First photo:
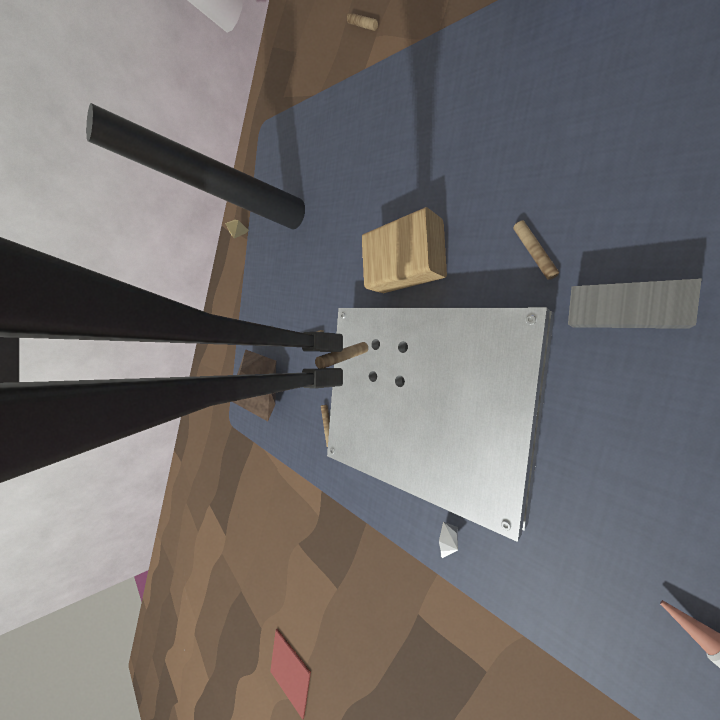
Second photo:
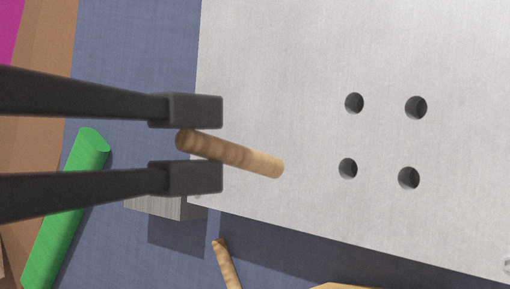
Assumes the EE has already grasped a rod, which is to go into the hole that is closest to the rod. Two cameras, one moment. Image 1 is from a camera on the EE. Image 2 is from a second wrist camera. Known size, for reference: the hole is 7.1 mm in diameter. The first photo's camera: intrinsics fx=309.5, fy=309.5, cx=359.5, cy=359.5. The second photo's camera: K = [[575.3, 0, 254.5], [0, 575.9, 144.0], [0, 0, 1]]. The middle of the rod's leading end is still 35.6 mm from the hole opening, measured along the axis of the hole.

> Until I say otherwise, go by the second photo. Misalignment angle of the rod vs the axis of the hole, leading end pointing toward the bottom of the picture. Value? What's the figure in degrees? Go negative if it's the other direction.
13.8
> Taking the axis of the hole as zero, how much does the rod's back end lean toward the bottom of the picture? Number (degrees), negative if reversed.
-13.8
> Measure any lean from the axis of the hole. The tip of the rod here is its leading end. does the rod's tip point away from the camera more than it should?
no
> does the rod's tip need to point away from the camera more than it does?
yes
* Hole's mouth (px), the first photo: (402, 347)
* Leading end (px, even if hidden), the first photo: (364, 347)
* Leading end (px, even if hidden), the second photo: (277, 168)
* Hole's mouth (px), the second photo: (347, 168)
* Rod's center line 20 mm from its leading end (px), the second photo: (224, 151)
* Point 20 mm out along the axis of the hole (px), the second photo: (311, 171)
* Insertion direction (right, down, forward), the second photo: [0.65, 0.00, 0.76]
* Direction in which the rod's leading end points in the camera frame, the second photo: [0.68, 0.23, 0.70]
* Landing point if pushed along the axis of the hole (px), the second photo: (348, 165)
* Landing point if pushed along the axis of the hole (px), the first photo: (402, 349)
